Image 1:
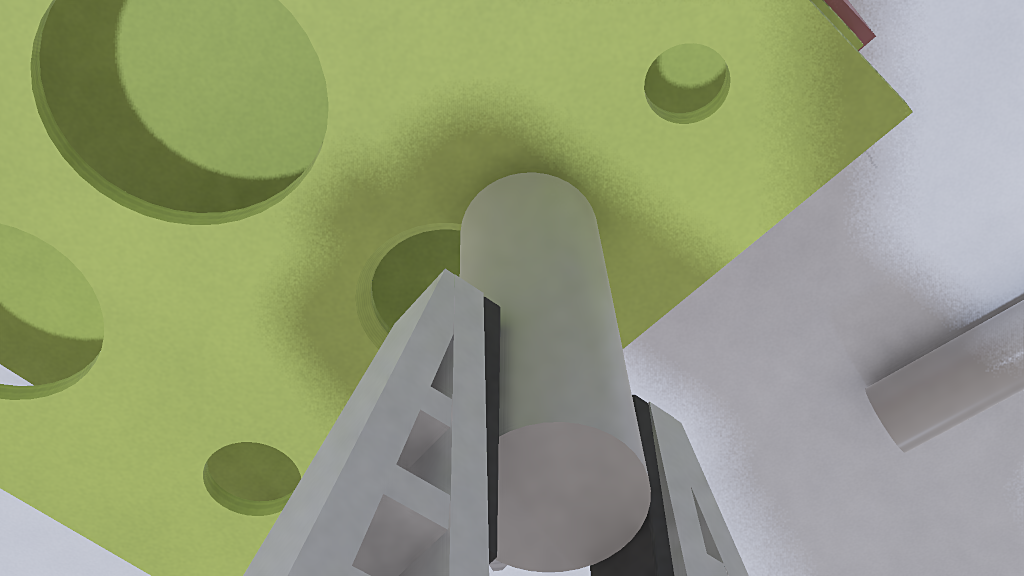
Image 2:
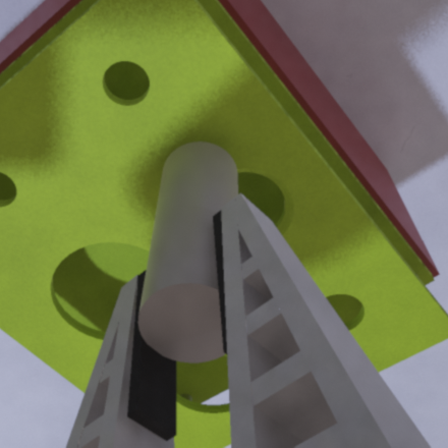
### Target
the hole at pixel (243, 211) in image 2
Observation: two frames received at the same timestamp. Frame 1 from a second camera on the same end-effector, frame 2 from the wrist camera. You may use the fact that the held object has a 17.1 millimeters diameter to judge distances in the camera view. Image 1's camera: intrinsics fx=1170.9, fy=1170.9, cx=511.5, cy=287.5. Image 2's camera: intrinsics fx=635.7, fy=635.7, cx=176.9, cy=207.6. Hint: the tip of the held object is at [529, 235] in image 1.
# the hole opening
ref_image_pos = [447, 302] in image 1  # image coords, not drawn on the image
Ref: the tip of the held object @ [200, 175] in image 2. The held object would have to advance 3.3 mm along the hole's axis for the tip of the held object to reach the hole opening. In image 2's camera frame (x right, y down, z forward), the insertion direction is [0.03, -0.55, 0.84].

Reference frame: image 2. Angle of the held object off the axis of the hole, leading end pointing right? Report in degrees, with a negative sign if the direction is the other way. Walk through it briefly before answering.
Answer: Leading end at [200, 175]
30 mm back along its center line: [195, 252]
If it were straight, that would be at [200, 255]
The difference has a component of 5.0 px left
At about 5.3 px/mm, that's 5.0 / 5.3 = 0.9 mm
Its rear end leans asin(0.9 / 30) = 2° that way, so its leading end points right
So: 2
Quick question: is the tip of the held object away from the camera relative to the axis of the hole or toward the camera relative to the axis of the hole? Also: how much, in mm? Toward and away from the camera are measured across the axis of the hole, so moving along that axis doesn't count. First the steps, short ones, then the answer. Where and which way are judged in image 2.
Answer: Image 2: leading end at [200, 175], hole at [243, 211]
Image 1: leading end at [529, 235], hole at [447, 302]
Let g be the gap along the axis, d the offset away from image 2's camera, and s the offset to the right in image 2
s ≈ -9.7 mm
In image 2 it looks -9.3 mm out along the axis: 0.55 g + 0.83 d + 0.05 s = -9.3
In image 1 it looks 9.7 mm across the axis (right is positive): -0.96 d + 0.28 s = 9.7
Solving: g = 3.5 mm, d = -12.9 mm
So: toward, 12.9 mm
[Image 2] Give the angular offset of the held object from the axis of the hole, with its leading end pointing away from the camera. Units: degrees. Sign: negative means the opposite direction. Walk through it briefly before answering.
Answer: Leading end at [200, 175]
30 mm back along its center line: [195, 252]
If it were straight, that would be at [200, 255]
The difference has a component of 3.0 px toward the camera
At about 4.24 px/mm, that's 3.0 / 4.24 = 0.7 mm
Its rear end leans asin(0.7 / 30) = 1° that way, so its leading end points away from the camera
So: 1
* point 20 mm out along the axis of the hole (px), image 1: [441, 395]
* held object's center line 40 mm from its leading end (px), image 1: [547, 431]
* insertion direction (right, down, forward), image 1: [-0.01, -0.54, 0.84]
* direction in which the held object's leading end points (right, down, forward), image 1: [-0.03, -0.51, 0.86]
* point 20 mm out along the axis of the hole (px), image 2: [249, 262]
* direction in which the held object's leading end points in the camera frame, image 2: [0.06, -0.53, 0.85]
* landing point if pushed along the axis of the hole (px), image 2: [199, 168]
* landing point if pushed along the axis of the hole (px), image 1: [528, 222]
